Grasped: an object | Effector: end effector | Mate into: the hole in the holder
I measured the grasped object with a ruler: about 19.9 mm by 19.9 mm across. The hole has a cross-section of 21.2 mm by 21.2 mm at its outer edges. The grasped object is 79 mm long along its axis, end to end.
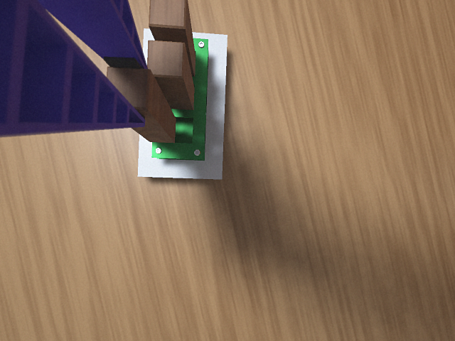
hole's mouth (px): (179,129)
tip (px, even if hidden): (163,130)
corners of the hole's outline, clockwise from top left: (166,116), (193,117), (192,143), (165,142)
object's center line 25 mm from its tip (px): (155,121)
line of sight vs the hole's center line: 13°
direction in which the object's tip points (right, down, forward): [-0.07, 0.08, 0.99]
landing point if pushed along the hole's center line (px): (163,130)

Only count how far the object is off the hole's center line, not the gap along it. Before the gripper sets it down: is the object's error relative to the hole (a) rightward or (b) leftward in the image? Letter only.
b

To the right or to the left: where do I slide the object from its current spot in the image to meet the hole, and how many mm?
To the right, 13.1 mm

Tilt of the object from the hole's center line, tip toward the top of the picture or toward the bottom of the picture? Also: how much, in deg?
4° down

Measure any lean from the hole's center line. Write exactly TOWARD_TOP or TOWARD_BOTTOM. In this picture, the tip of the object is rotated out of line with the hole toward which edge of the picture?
TOWARD_BOTTOM
